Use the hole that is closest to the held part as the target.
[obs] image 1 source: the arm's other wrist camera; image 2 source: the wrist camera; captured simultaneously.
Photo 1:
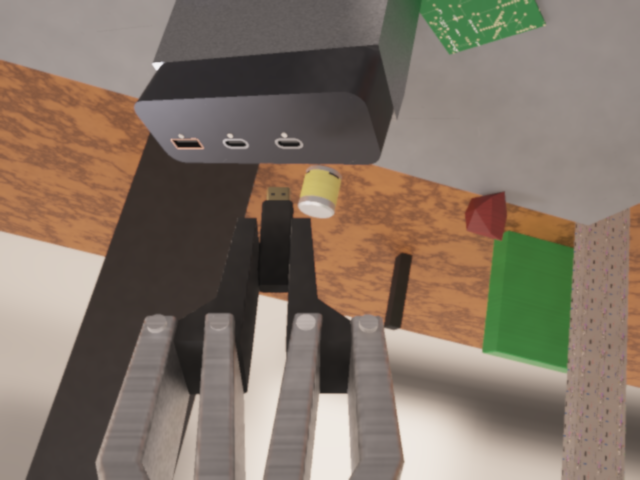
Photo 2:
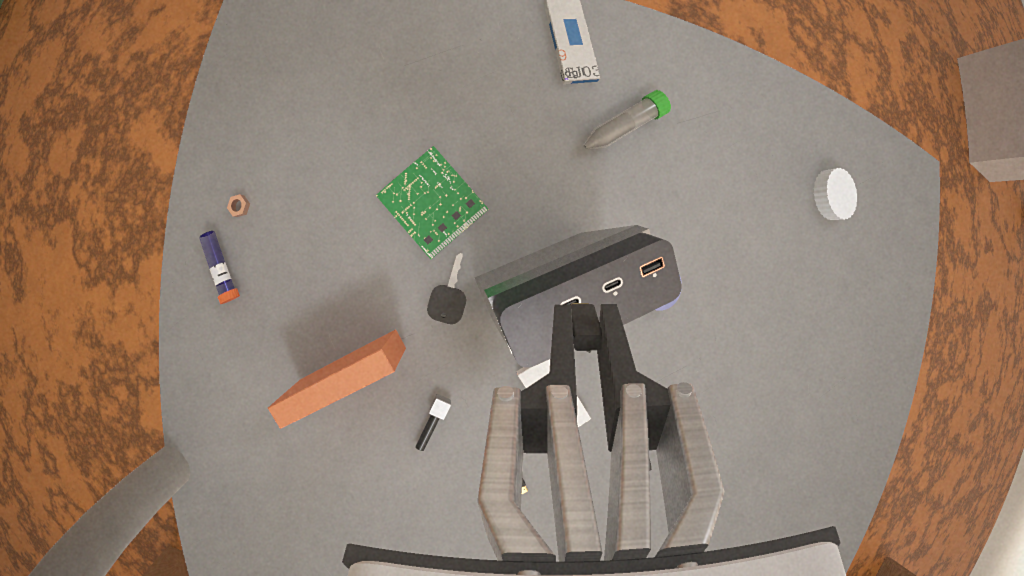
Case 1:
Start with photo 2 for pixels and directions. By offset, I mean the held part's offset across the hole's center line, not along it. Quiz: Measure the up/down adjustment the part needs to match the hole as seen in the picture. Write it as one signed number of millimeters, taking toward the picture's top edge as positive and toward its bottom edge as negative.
-4.8 mm

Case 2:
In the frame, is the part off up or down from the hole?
up

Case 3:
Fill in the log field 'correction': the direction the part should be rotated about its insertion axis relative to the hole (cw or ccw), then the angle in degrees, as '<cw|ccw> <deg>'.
ccw 19

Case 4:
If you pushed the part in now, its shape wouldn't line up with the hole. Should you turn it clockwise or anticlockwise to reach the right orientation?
Turn it anticlockwise.

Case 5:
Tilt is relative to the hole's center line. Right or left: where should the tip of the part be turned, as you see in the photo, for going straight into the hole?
left
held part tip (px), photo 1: x=278, y=188
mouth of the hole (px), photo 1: x=288, y=143
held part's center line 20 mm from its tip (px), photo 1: x=276, y=237
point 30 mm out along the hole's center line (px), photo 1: x=260, y=211
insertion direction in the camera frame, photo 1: [0.28, -0.83, 0.48]
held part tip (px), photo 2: x=580, y=305
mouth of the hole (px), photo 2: x=570, y=304
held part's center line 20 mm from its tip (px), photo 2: x=583, y=323
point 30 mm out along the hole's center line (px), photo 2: x=594, y=327
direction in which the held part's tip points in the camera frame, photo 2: [0.08, -0.29, 0.95]
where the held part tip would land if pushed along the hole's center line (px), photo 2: x=567, y=294
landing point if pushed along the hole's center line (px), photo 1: x=293, y=153
